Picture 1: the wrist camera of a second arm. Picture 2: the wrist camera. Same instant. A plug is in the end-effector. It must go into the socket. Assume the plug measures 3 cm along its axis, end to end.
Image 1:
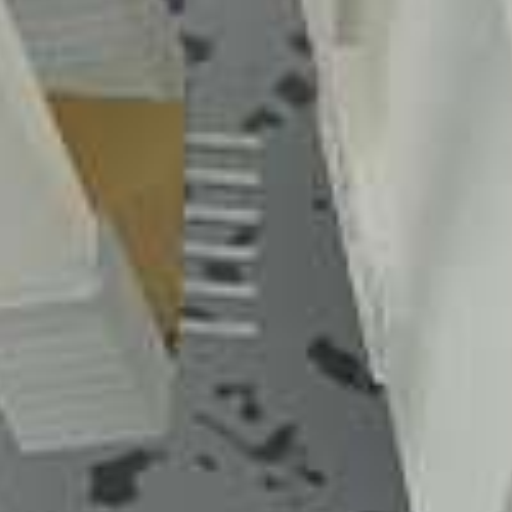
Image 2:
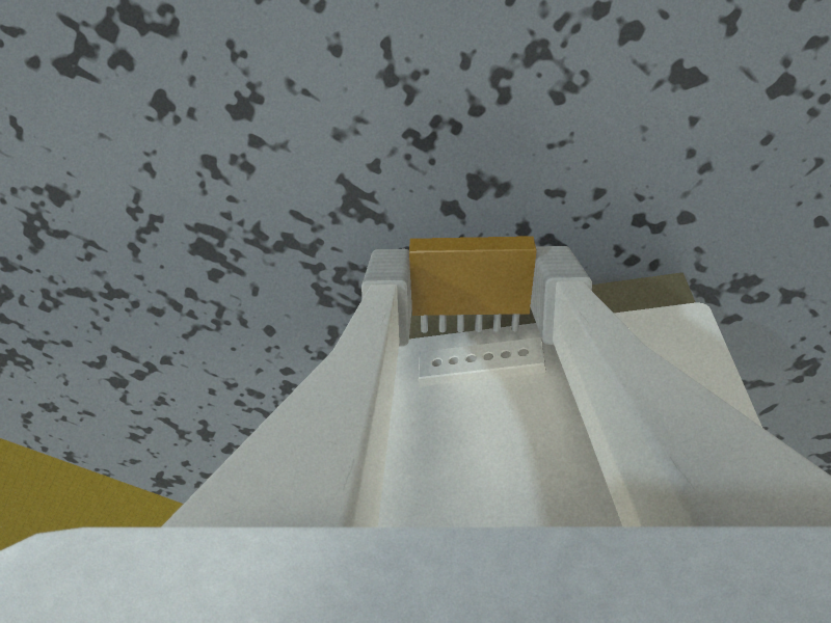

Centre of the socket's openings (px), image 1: (349, 215)
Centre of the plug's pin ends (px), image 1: (257, 237)
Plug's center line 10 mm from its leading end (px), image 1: (165, 231)
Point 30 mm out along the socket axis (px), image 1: (76, 240)
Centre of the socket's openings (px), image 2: (479, 357)
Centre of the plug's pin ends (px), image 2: (469, 329)
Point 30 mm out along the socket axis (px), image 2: (460, 277)
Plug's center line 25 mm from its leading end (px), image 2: (471, 258)
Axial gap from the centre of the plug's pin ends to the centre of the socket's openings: 10 mm
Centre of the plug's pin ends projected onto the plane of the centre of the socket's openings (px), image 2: (475, 355)
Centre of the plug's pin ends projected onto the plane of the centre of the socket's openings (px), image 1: (350, 229)
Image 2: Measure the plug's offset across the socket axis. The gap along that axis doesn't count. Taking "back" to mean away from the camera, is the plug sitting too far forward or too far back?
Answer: too far back
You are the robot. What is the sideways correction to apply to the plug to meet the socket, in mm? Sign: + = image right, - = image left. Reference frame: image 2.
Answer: +1 mm
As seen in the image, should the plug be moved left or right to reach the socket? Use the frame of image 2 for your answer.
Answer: Right
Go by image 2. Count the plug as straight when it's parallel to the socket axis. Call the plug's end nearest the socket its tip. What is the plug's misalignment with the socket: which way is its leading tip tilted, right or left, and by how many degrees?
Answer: Left, 11 degrees
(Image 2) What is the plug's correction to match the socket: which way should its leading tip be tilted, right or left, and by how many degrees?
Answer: Right, 11 degrees
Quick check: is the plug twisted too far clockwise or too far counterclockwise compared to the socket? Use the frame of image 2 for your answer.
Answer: counterclockwise
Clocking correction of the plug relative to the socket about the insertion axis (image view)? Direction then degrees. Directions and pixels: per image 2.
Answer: CW 2 deg
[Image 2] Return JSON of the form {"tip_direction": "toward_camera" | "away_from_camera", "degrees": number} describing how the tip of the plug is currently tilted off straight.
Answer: {"tip_direction": "away_from_camera", "degrees": 2}
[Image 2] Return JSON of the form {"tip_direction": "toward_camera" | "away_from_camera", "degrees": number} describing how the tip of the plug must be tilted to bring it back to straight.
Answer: {"tip_direction": "toward_camera", "degrees": 2}
